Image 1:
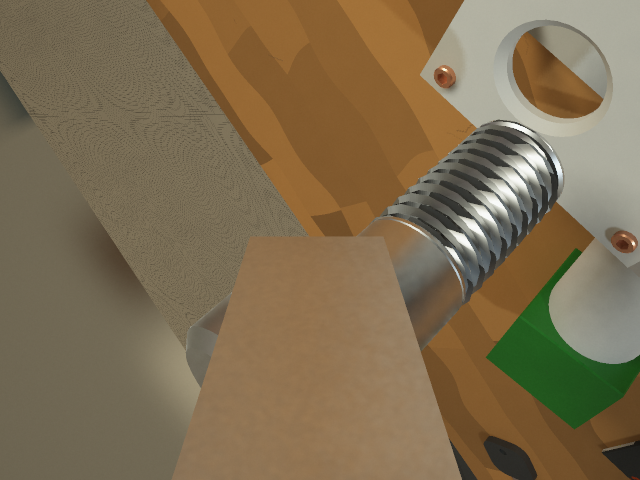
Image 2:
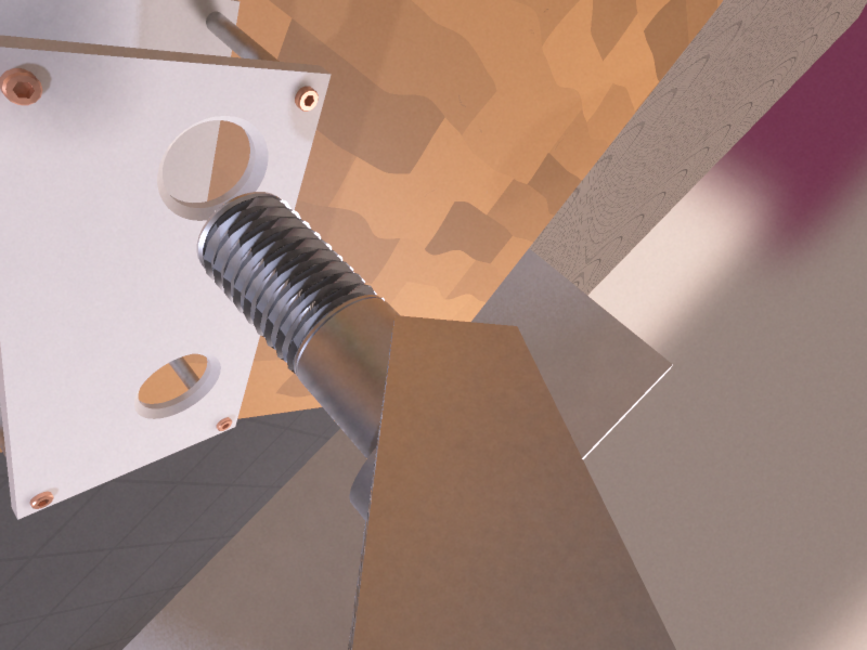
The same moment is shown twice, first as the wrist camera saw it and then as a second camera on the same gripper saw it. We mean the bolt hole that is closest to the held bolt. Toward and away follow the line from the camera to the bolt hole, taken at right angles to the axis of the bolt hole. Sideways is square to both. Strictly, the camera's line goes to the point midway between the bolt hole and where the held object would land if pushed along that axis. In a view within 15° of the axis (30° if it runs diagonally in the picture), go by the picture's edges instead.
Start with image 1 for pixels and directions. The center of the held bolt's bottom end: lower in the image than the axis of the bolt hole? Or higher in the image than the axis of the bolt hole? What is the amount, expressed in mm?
7.1 mm lower
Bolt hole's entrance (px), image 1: (549, 81)
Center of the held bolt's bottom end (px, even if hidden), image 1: (515, 165)
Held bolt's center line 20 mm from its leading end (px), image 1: (452, 228)
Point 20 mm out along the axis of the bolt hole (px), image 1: (494, 131)
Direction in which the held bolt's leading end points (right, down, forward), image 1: [0.68, -0.58, 0.45]
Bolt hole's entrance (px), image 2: (216, 171)
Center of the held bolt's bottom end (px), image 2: (243, 233)
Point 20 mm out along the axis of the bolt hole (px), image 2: (269, 225)
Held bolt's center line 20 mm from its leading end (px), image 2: (306, 300)
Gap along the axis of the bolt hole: 21.9 mm
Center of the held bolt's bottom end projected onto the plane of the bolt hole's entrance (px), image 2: (184, 170)
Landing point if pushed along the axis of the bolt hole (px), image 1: (574, 107)
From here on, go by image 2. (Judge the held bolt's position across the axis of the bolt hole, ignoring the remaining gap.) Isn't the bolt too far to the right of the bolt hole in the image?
No
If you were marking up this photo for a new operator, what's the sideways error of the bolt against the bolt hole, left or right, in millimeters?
Left, 4.7 mm
